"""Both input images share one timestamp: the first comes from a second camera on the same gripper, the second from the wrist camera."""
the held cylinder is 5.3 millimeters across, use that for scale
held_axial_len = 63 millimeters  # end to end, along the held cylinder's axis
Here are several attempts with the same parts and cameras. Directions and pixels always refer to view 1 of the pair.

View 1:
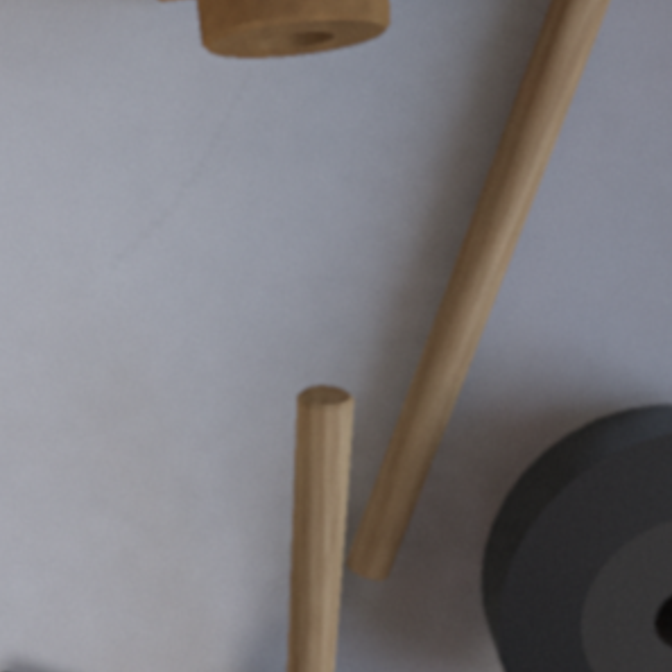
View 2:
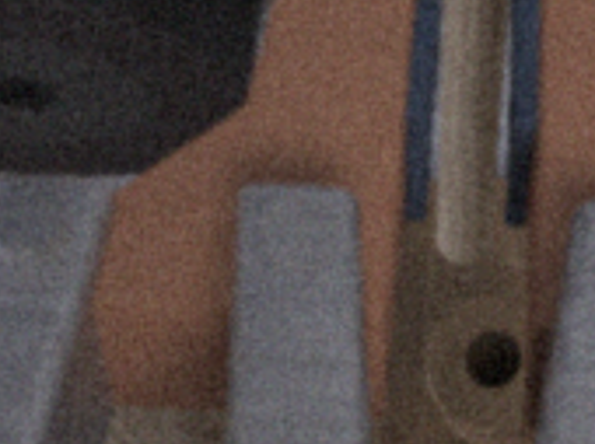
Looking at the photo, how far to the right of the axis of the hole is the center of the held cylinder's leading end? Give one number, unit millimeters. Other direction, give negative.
-0.1
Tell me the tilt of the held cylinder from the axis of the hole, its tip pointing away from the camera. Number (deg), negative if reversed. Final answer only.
-16
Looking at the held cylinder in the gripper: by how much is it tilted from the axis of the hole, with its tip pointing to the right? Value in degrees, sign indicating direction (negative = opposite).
+8

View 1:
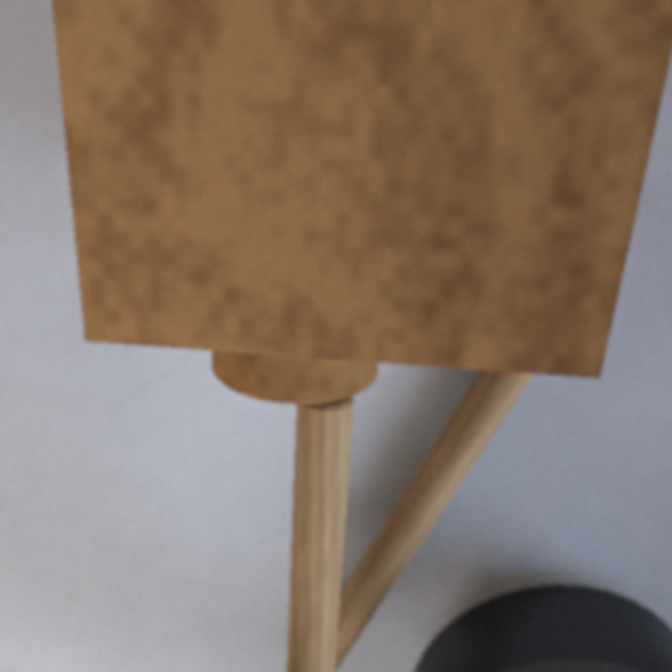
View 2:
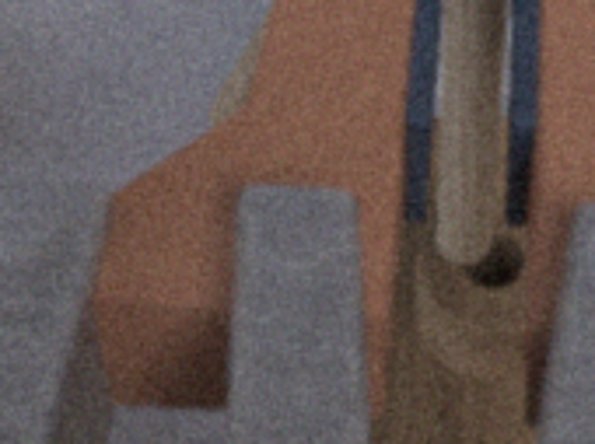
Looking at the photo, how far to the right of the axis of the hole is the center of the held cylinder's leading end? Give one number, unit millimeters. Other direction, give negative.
+2.9
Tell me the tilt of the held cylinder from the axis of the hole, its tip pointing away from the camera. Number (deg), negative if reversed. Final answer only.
0
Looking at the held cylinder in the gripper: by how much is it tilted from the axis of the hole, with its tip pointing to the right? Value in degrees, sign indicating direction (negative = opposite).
0

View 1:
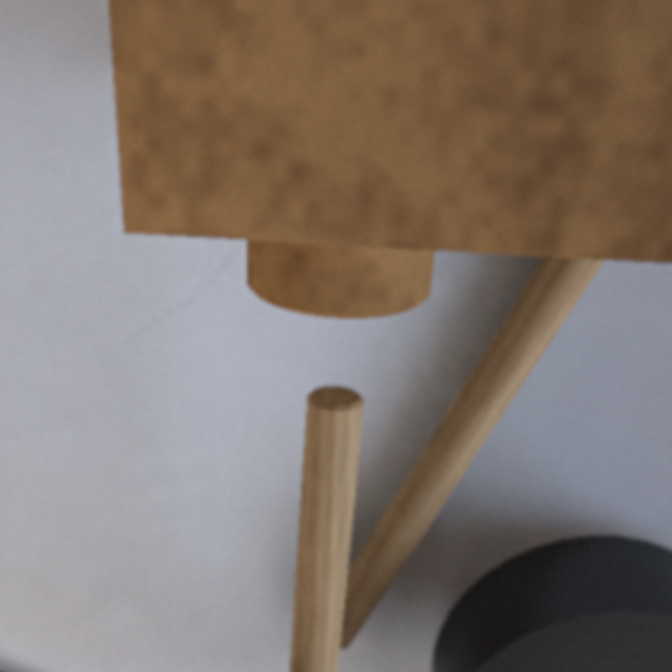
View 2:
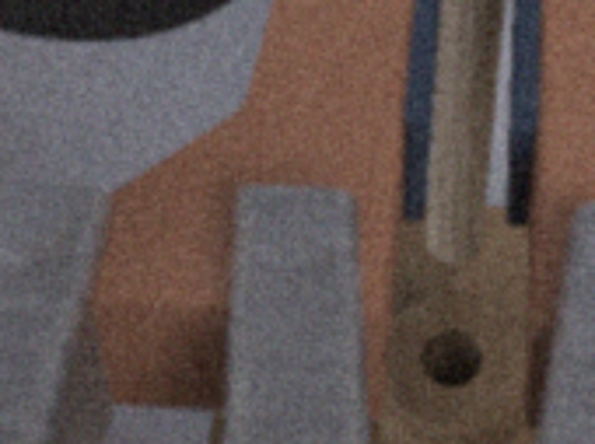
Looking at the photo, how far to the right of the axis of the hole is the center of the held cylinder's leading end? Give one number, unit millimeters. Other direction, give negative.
+0.3
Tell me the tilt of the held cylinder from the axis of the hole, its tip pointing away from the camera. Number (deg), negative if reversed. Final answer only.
0
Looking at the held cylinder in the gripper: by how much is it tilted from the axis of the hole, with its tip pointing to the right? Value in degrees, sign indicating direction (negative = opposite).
+1

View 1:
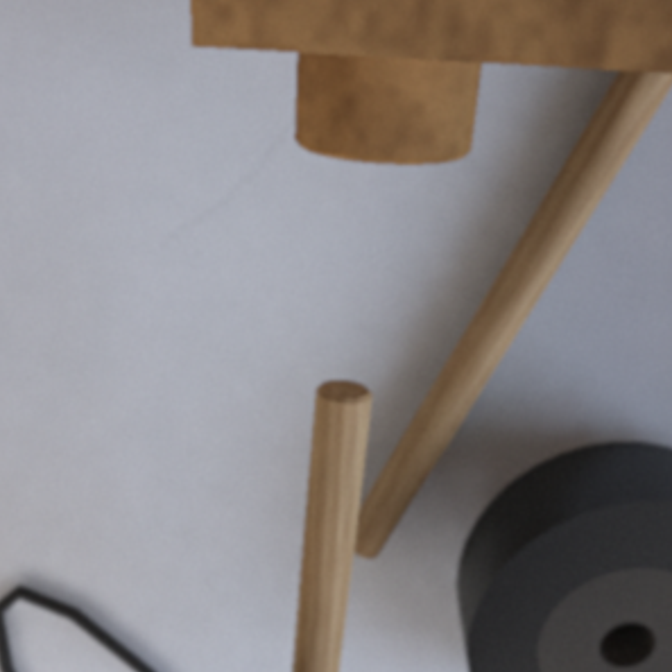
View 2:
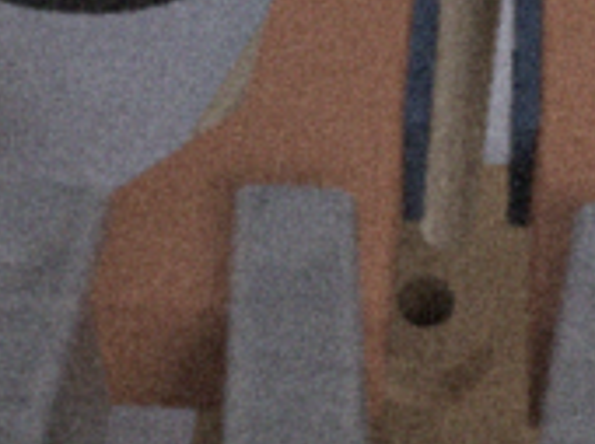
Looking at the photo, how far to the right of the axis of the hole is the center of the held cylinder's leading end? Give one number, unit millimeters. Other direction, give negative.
-1.8
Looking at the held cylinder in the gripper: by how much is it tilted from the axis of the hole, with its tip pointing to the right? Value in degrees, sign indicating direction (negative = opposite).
+2

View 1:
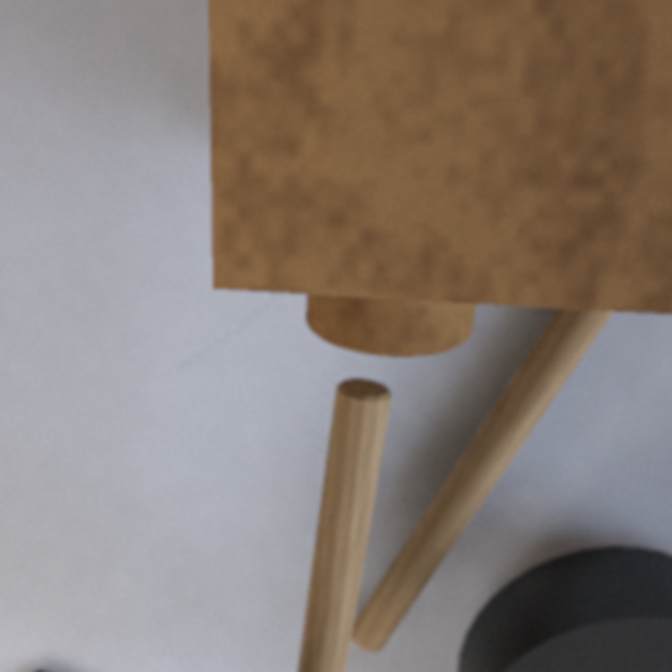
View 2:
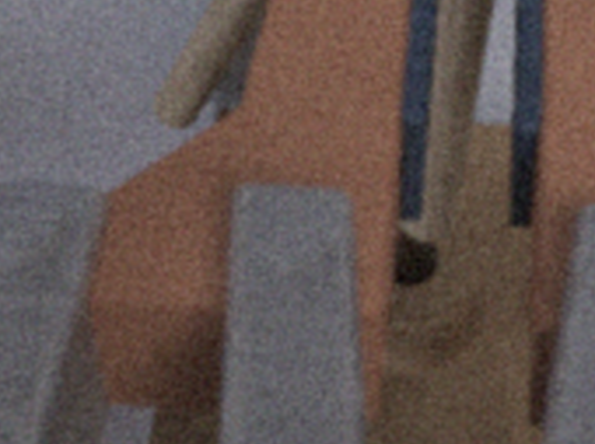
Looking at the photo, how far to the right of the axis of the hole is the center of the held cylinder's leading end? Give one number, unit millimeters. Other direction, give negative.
-1.7
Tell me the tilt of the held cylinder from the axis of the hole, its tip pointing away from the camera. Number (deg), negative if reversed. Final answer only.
+3
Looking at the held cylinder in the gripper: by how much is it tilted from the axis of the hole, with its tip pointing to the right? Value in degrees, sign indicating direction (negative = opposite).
+4
